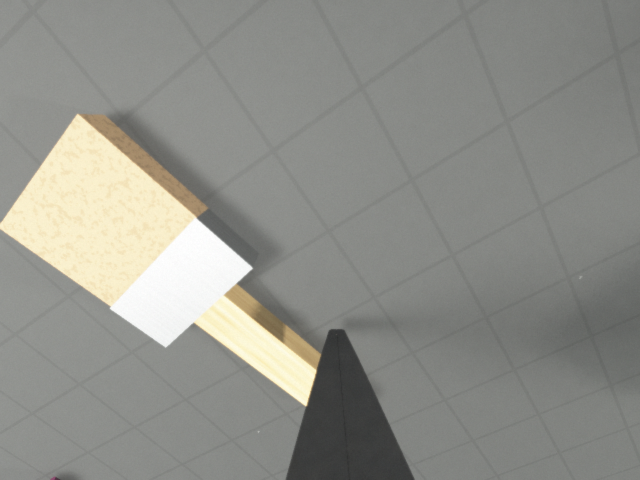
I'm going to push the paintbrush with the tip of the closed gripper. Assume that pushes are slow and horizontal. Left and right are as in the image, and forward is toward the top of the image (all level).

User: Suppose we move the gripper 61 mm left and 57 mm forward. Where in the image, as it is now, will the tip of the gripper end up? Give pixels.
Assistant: [167, 204]

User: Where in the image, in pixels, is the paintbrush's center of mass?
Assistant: [197, 288]

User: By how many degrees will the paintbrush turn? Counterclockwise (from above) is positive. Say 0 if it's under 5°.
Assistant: 24
